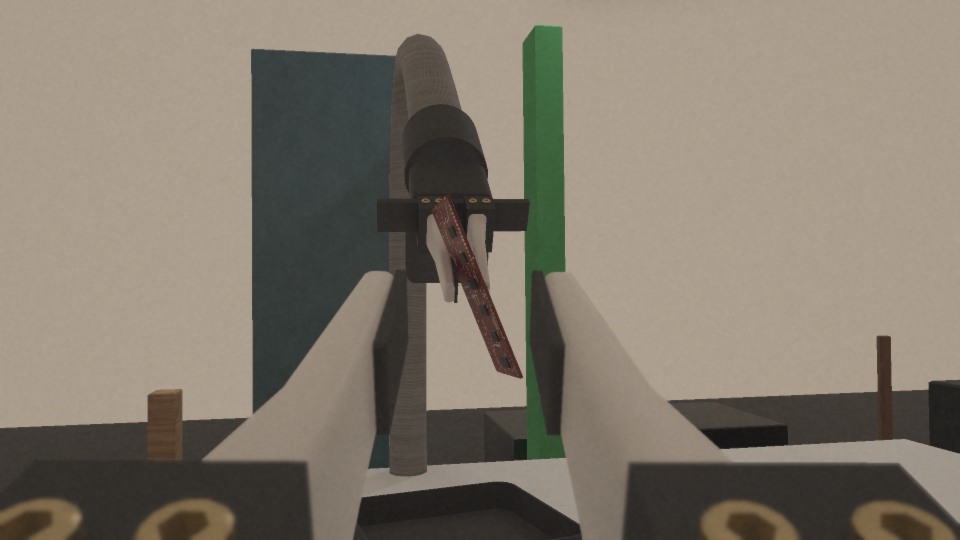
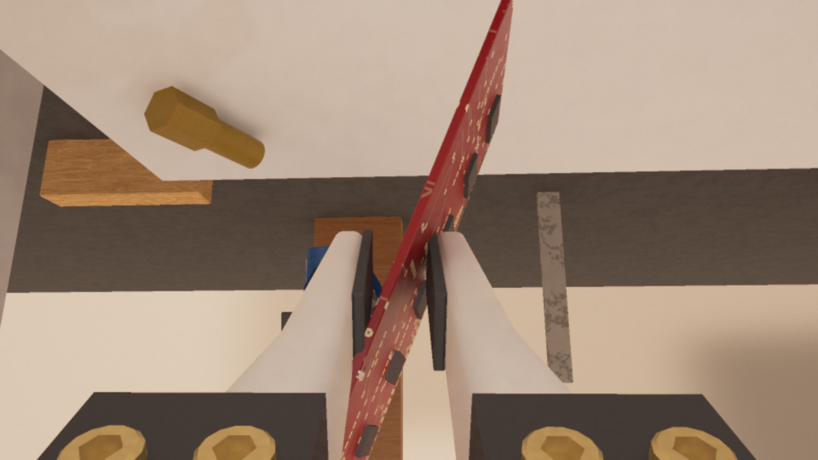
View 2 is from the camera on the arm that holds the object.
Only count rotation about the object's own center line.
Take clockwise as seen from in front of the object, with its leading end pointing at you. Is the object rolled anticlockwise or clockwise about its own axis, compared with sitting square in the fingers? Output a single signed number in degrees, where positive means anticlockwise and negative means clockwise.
21

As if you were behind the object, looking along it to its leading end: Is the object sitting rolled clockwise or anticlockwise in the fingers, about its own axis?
clockwise
